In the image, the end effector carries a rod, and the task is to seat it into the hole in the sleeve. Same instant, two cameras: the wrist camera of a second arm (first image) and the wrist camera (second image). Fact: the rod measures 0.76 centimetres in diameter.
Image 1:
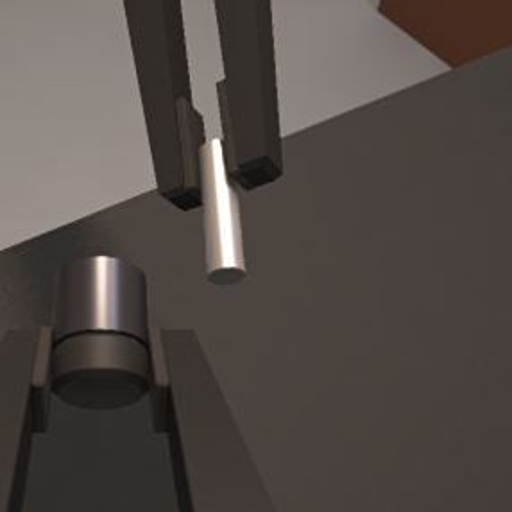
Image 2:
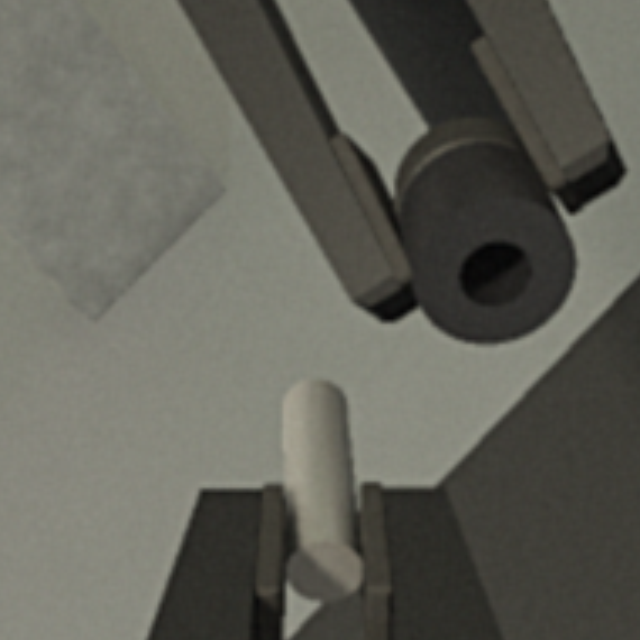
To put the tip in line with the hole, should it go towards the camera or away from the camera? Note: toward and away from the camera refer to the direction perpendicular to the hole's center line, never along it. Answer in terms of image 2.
Towards

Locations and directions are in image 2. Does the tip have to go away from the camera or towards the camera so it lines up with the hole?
Towards

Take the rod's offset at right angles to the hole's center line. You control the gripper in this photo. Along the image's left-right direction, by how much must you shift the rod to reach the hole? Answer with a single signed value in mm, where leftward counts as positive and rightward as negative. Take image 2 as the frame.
-23.1 mm

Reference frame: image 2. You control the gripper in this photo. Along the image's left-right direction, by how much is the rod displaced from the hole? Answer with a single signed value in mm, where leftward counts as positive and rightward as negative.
+23.1 mm
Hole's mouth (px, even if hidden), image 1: (100, 282)
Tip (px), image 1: (226, 276)
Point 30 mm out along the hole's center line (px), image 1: (100, 164)
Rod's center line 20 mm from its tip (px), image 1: (219, 193)
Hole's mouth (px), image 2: (495, 274)
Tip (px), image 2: (315, 407)
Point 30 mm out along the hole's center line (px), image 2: (546, 427)
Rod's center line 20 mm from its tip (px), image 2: (321, 506)
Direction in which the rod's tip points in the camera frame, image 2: [-0.03, -0.58, 0.81]
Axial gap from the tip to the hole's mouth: 2.3 mm
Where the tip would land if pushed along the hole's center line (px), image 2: (314, 396)
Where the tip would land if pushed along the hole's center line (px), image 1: (227, 286)

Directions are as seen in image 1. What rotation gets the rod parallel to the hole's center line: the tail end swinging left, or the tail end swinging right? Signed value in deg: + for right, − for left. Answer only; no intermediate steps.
0
